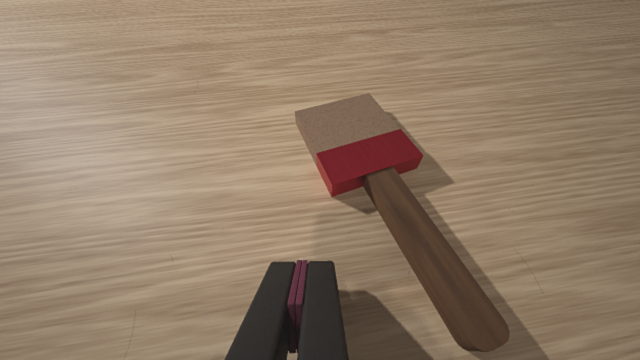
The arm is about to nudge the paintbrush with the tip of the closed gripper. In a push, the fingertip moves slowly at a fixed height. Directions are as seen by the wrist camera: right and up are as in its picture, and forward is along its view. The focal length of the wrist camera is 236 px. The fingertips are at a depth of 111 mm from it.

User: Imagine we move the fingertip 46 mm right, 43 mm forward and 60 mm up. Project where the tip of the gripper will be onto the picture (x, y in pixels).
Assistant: (377, 158)

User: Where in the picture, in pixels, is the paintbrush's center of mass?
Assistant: (371, 166)

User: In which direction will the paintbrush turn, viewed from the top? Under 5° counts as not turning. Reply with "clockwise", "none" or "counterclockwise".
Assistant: none

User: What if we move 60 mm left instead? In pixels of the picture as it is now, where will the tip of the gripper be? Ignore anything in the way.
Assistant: (175, 277)

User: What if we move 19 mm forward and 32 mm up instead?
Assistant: (305, 205)

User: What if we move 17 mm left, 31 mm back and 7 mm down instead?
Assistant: (246, 335)

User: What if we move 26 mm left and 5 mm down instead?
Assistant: (247, 288)
